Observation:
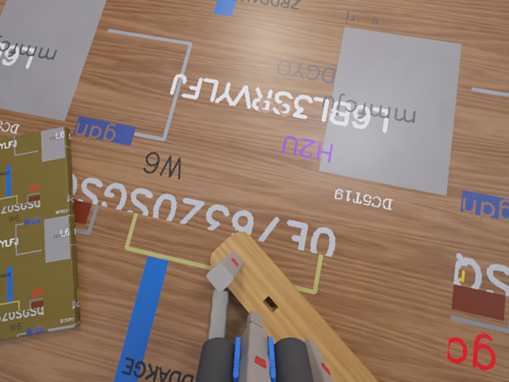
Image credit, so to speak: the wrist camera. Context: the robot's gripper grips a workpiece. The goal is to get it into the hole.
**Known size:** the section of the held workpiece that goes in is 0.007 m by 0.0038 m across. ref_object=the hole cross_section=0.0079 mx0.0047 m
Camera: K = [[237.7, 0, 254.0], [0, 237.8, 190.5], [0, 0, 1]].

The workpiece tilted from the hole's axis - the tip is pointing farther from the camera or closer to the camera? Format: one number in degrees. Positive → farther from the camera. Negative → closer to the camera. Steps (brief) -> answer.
Tip at [255, 316]
30 mm back along its center line: [254, 357]
If it were straight, that would be at [251, 345]
The difference has a component of 12.1 px farther from the camera
At about 2.84 px/mm, that's 12.1 / 2.84 = 4.3 mm
Its tail end leans asin(4.3 / 30) = 8° that way, so its tip points closer to the camera
Answer: -8
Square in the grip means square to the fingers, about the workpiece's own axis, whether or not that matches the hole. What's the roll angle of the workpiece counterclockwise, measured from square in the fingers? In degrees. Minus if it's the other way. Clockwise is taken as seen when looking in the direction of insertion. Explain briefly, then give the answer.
Across its tip, its midline runs from [249, 313] to [261, 319]
Square in the fingers, that would run from [248, 316] to [262, 316]
So it's rolled about 29° clockwise
Answer: -29
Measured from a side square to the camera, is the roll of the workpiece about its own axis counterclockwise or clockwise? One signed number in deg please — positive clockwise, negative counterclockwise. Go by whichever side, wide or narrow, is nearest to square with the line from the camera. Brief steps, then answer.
Across its tip, its midline runs from [249, 313] to [261, 319]
Square to the camera, that would run from [248, 316] to [262, 316]
So it's rolled about 29° clockwise
Answer: +29
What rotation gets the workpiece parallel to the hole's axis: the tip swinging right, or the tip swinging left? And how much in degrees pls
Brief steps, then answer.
Tip at [255, 316]
30 mm back along its center line: [254, 357]
If it were straight, that would be at [251, 345]
The difference has a component of 3.1 px right
At about 2.6 px/mm, that's 3.1 / 2.6 = 1.2 mm
Its tail end leans asin(1.2 / 30) = 2° that way, so its tip points left
Answer: 2° right
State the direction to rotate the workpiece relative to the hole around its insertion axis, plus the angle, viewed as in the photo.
clockwise, 18°
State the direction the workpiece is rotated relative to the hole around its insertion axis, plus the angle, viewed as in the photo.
counterclockwise, 18°
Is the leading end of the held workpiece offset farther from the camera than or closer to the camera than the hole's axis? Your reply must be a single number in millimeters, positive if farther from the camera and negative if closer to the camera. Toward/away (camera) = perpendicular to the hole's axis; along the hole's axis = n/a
+3.4
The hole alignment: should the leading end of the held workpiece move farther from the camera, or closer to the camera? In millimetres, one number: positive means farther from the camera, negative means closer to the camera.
-3.4
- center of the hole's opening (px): [270, 304]
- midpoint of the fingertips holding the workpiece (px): [254, 348]
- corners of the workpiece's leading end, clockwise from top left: [251, 309], [263, 316], [259, 323], [247, 316]
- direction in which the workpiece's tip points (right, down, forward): [0.01, 0.01, 1.00]
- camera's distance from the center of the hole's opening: 14.5 cm
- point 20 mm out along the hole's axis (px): [271, 318]
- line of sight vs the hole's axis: 17°
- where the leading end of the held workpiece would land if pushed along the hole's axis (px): [255, 310]
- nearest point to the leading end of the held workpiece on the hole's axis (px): [270, 310]
